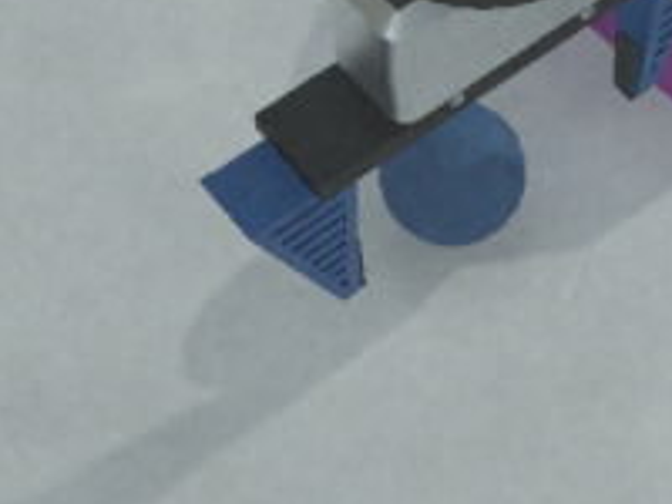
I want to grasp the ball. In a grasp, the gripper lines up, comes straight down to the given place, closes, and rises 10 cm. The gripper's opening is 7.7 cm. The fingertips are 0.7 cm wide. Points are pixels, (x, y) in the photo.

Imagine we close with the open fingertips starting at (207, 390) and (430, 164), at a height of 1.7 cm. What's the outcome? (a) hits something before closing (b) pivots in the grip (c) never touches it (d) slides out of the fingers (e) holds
a
